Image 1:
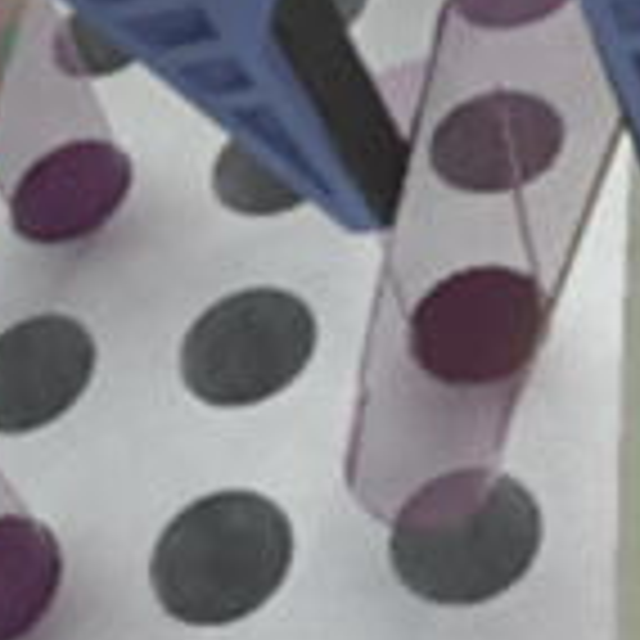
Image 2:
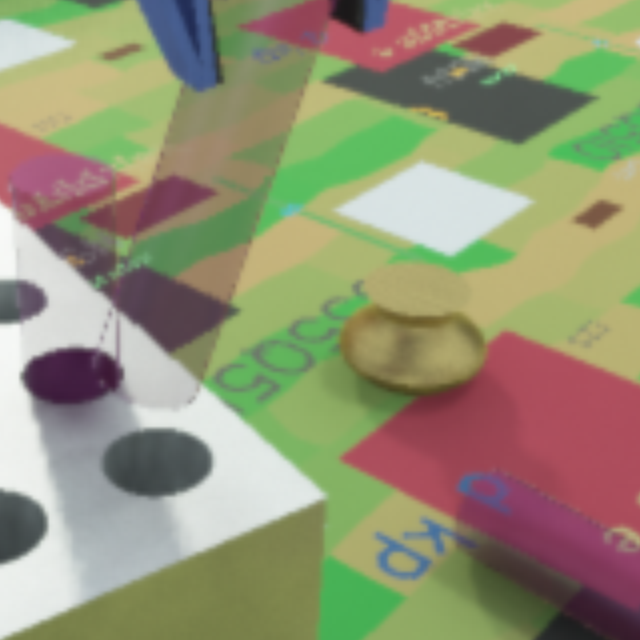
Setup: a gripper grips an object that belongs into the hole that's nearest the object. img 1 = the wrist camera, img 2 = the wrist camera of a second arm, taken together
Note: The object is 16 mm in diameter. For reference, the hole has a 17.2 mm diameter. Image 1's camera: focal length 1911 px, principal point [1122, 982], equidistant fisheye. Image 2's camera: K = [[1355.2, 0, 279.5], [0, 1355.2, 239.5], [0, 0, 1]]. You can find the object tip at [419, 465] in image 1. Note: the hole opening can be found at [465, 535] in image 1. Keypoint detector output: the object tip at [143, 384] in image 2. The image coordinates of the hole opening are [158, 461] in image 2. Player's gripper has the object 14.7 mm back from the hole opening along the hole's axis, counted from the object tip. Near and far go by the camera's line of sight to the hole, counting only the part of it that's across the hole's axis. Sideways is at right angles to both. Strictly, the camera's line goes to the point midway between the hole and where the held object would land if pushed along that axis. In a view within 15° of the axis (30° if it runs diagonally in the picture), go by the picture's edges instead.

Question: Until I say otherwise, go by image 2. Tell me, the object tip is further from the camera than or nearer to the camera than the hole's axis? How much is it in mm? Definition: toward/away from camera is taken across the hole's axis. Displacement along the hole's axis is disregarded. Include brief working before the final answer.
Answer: Image 2: leading end at [143, 384], hole at [158, 461]
Image 1: leading end at [419, 465], hole at [465, 535]
Let g be the gap along the axis, d the offset away from image 2's camera, and s the offset to the right in image 2
s ≈ -2.0 mm
In image 2 it looks 11.2 mm out along the axis: 0.79 g + 0.61 d = 11.2
In image 1 it looks -1.9 mm across the axis (right is positive): 0.77 d + 0.64 s = -1.9
Solving: g = 14.8 mm, d = -0.8 mm
So: nearer, 0.8 mm
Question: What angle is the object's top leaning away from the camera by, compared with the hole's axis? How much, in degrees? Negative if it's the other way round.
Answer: 7
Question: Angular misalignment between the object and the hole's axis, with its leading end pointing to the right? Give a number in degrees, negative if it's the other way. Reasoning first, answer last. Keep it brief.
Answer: Leading end at [143, 384]
50 mm back along its center line: [250, 66]
If it were straight, that would be at [137, 63]
The difference has a component of 114.6 px to the right
At about 7.58 px/mm, that's 114.6 / 7.58 = 15.1 mm
Its top leans asin(15.1 / 50) = 18° that way, so its leading end points to the left
So: -18
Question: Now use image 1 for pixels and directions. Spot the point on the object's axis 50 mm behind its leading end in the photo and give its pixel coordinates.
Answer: [501, 175]
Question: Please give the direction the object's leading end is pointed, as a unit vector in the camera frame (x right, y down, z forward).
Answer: [-0.44, 0.22, 0.87]
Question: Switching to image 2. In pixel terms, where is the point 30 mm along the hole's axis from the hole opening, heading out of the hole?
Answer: [155, 291]
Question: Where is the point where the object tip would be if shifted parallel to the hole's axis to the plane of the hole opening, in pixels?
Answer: [145, 465]
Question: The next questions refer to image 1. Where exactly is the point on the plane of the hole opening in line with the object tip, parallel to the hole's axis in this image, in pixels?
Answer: [446, 535]
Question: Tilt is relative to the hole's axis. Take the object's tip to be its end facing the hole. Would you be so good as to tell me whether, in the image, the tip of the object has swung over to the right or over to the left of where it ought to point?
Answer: It has swung 16° over to the left.
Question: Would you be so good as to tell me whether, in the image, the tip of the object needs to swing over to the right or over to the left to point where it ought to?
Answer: It needs to swing 16° over to the right.
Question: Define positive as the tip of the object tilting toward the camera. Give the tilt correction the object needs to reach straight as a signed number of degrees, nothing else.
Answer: 10
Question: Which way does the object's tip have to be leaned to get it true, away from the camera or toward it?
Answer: Toward
